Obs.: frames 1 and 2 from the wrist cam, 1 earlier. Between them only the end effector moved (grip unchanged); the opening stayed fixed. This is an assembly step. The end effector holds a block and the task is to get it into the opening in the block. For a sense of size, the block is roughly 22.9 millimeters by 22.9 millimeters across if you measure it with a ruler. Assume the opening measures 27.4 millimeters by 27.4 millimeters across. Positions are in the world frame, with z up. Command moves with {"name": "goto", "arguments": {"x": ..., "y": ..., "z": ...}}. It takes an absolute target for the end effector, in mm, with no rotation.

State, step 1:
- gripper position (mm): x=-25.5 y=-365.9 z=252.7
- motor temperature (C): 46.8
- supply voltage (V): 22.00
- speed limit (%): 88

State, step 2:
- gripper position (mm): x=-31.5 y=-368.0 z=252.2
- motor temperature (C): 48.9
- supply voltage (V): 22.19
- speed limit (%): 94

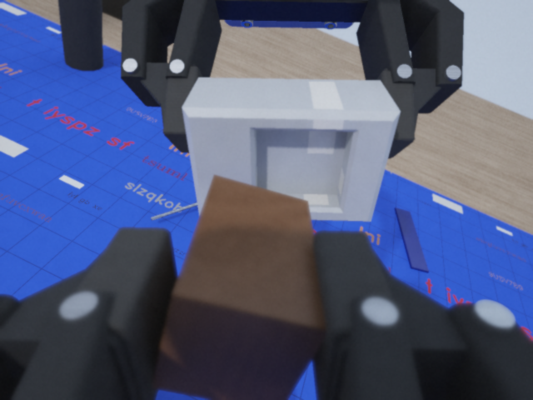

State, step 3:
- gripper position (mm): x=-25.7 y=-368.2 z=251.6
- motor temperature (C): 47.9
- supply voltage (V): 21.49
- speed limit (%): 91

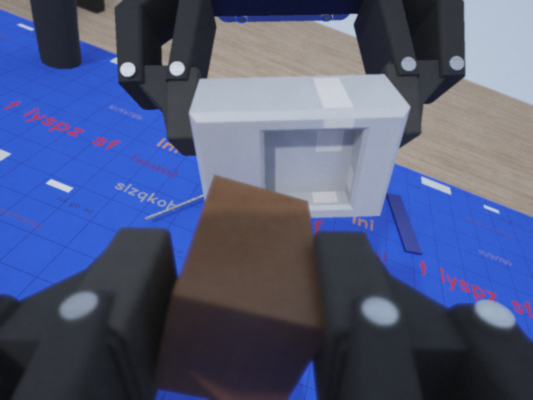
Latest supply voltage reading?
21.49 V
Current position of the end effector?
x=-25.7 y=-368.2 z=251.6
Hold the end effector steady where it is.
{"name": "goto", "arguments": {"x": -25.7, "y": -368.2, "z": 251.6}}
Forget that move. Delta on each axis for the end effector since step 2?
x=5.8 y=-0.2 z=-0.6
